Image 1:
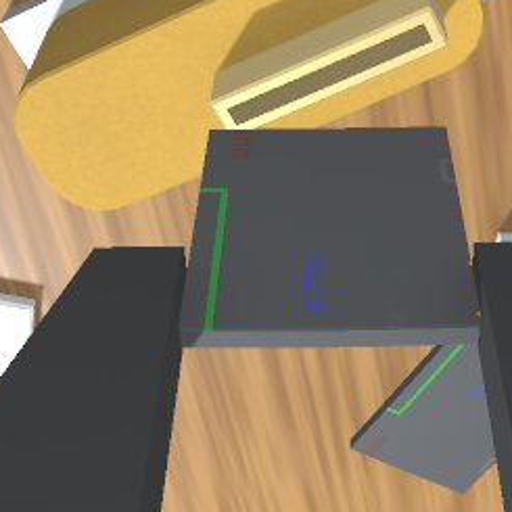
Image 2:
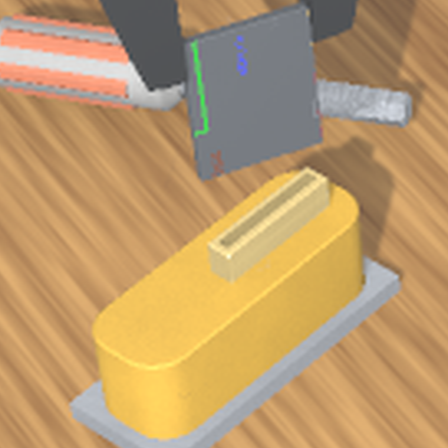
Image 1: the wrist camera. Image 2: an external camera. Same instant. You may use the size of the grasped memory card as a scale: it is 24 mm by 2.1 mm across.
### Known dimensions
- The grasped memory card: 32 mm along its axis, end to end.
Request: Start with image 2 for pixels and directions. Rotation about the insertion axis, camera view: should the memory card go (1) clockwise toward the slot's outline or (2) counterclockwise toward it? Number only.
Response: 2
